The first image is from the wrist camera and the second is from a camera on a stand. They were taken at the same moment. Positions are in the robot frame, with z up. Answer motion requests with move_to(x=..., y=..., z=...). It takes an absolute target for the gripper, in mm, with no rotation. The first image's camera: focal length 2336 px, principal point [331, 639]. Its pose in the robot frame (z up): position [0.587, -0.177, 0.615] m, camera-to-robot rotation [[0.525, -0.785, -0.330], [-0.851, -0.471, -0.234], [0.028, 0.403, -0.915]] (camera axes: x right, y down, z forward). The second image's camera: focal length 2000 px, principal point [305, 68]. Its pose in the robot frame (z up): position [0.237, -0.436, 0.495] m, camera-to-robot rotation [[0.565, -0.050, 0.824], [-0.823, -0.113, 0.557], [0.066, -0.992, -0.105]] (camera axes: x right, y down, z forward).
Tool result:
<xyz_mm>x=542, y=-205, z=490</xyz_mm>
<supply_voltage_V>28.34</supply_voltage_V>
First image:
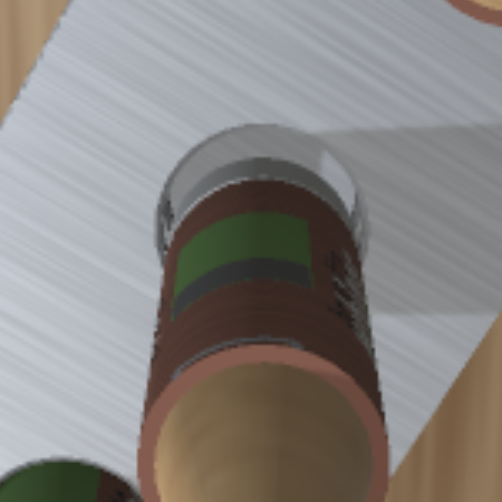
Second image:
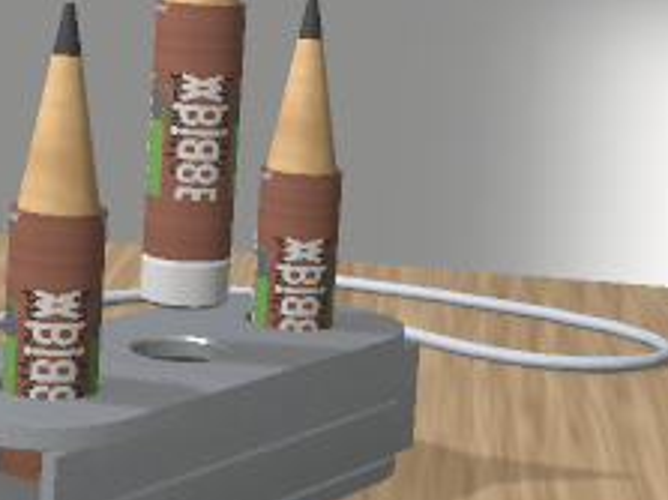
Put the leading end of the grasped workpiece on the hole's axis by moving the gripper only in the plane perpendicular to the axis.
move_to(x=541, y=-205, z=490)
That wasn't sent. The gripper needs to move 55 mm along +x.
move_to(x=597, y=-205, z=490)
